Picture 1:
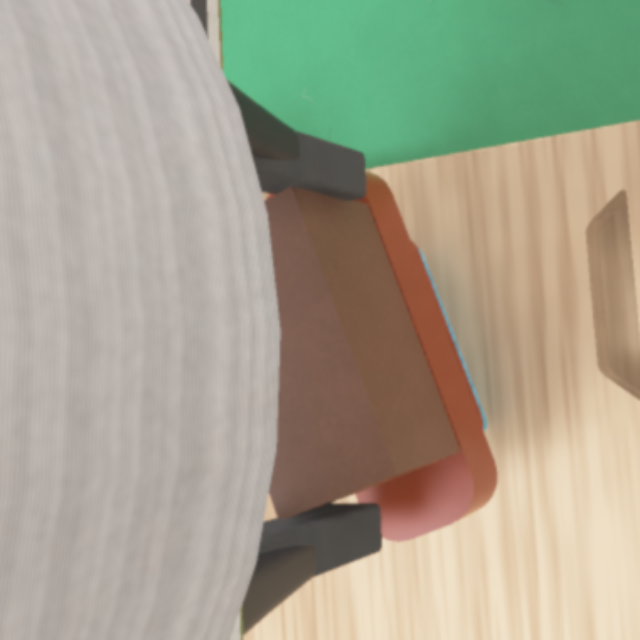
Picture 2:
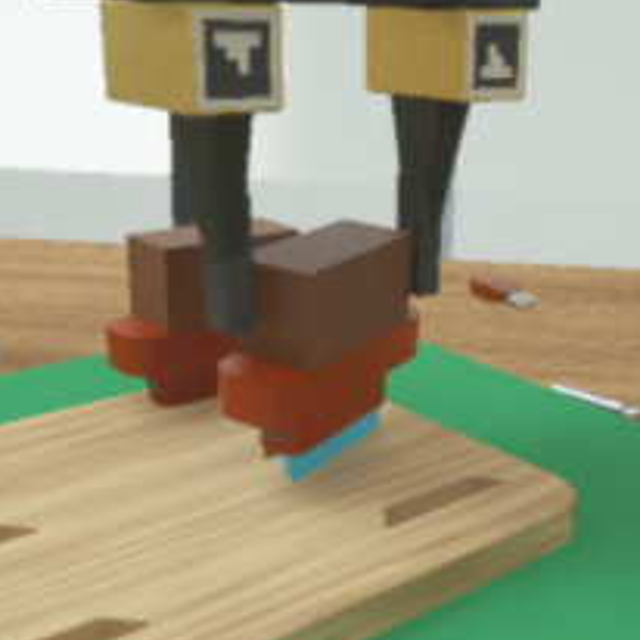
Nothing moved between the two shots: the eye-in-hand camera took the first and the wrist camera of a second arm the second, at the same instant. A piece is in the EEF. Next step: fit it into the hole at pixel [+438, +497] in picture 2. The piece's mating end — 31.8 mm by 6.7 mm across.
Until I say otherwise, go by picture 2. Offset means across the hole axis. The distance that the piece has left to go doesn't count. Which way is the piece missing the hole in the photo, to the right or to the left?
It's missing it to the left.
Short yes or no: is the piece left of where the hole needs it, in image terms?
Yes
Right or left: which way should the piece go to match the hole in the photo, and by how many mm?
Right, 23.1 mm
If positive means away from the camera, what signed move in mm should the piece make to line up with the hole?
-19.3 mm
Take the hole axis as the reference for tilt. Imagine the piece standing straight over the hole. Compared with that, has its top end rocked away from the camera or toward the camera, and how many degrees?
Toward the camera, 3.0 degrees.
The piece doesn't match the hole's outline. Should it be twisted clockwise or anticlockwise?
clockwise
